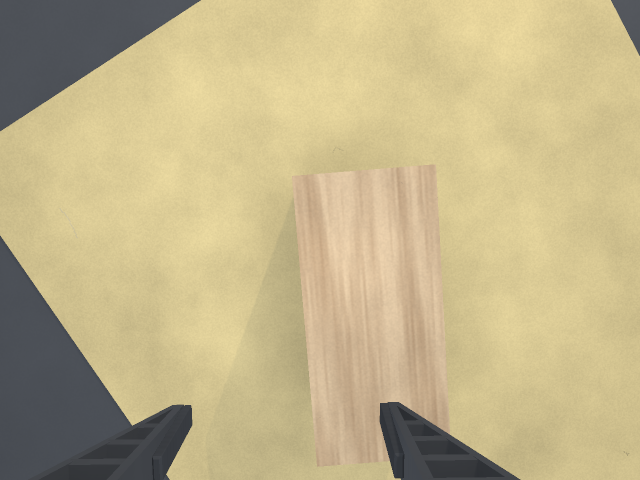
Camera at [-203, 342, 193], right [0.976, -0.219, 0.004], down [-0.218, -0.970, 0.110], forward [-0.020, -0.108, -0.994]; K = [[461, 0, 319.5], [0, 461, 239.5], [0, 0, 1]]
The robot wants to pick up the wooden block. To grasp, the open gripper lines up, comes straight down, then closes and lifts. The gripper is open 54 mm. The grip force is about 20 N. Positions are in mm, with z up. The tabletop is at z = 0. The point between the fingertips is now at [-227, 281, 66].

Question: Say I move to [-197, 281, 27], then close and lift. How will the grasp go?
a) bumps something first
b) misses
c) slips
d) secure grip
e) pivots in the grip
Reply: d

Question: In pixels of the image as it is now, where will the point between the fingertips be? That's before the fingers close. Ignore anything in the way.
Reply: [371, 345]
